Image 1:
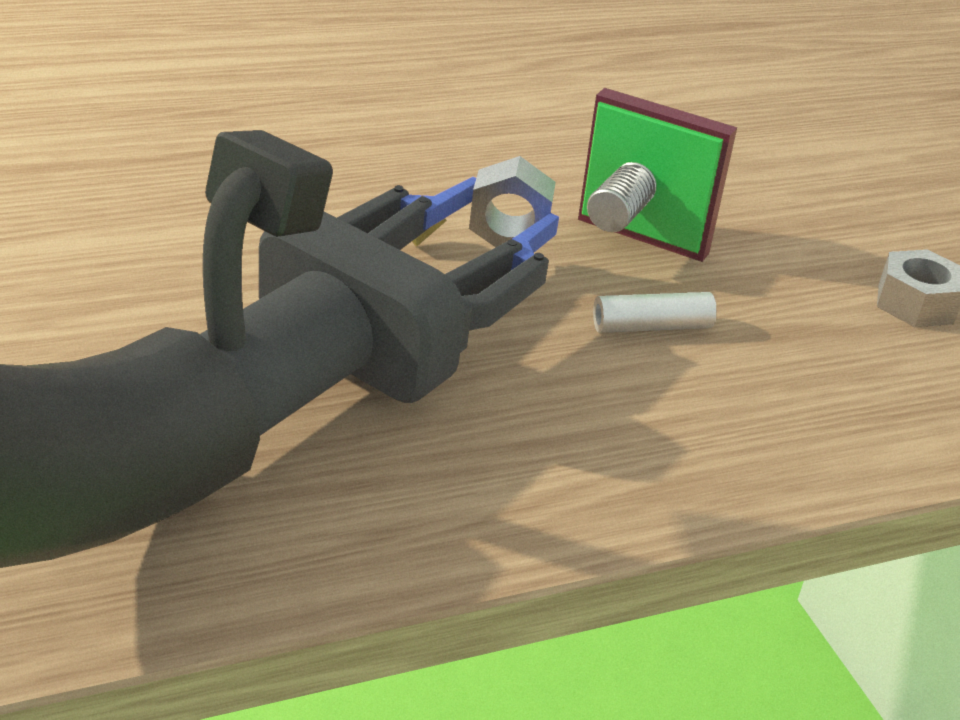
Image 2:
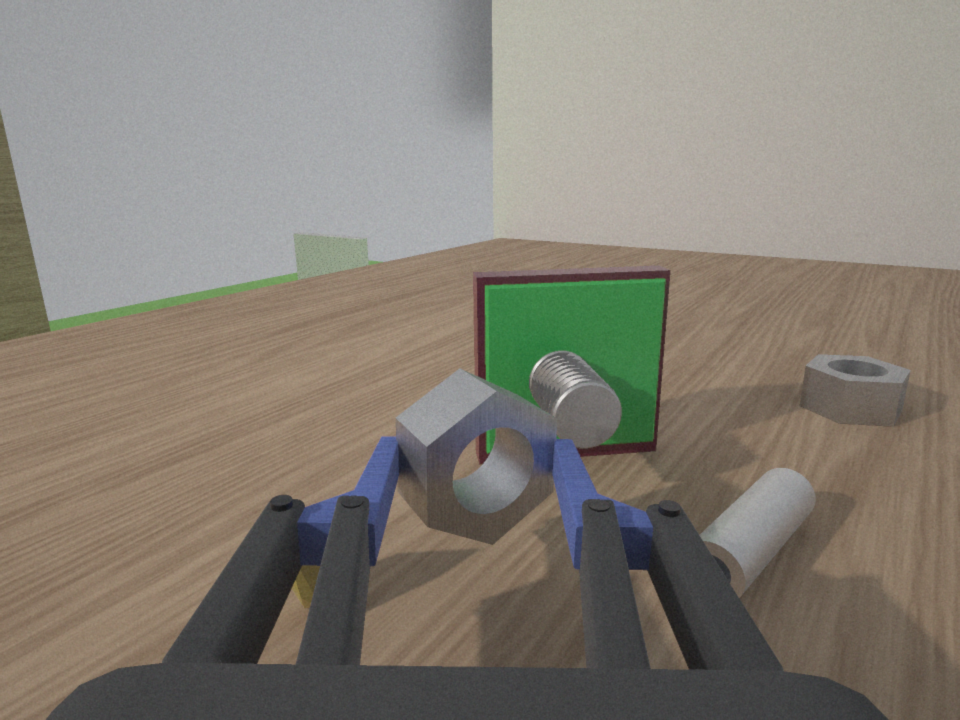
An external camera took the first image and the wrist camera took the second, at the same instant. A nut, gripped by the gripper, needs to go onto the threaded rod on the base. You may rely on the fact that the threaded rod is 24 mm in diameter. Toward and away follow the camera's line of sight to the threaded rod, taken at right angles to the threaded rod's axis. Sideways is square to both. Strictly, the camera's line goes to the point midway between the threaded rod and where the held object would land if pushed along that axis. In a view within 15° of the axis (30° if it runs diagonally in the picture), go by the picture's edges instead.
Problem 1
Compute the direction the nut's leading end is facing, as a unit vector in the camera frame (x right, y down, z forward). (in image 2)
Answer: [-0.48, -0.27, 0.83]

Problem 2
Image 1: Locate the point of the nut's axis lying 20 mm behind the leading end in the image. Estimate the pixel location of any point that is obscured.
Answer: (510, 215)

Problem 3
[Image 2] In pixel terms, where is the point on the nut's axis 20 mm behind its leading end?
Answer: (493, 470)

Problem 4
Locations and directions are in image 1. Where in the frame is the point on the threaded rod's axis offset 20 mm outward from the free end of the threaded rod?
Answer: (591, 228)

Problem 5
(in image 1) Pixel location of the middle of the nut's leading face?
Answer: (514, 194)

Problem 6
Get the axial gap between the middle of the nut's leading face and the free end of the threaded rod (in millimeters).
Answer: 17.6 mm

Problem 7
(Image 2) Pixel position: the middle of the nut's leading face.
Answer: (458, 441)

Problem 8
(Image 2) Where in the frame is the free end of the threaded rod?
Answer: (587, 416)

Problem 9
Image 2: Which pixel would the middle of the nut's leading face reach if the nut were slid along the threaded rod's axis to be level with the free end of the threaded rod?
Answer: (453, 417)

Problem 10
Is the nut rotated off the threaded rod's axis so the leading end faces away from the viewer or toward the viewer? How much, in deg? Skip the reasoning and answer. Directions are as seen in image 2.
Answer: Toward, 10 deg

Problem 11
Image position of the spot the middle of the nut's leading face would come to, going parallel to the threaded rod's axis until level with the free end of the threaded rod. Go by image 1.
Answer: (530, 180)

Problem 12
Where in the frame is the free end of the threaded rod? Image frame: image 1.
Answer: (607, 211)

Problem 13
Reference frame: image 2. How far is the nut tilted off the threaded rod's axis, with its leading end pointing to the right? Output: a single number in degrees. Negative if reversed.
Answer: -19

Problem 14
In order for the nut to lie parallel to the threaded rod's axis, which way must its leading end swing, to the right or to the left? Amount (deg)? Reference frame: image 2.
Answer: Right, 19 deg

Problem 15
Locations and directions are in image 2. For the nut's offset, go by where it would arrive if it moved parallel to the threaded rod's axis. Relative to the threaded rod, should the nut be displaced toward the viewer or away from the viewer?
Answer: Away from the viewer

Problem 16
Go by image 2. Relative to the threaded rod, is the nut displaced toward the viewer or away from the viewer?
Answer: Toward the viewer

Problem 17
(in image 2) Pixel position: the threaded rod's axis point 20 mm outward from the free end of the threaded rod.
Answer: (608, 443)

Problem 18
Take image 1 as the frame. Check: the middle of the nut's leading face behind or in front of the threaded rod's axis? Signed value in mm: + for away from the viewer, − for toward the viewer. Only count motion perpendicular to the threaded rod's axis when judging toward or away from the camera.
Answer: +21.4

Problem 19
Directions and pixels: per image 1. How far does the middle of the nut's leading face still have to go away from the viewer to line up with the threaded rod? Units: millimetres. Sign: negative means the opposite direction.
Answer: -21.4

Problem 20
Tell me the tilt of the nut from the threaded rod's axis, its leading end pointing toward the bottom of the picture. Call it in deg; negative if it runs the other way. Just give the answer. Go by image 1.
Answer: -18

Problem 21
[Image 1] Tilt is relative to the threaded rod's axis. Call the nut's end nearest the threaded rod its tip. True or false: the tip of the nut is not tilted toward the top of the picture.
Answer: False
